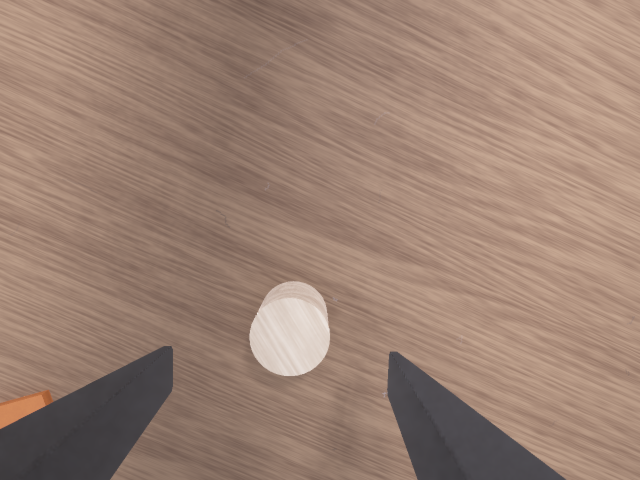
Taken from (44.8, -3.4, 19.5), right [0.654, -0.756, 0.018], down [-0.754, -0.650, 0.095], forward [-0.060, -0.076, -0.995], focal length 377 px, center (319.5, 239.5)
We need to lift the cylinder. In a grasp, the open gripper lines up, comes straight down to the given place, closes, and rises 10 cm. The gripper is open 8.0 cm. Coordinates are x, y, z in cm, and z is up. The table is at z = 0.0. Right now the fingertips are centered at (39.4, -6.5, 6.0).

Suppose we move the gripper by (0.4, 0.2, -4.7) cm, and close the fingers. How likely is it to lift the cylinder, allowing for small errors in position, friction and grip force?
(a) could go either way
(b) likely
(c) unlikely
b
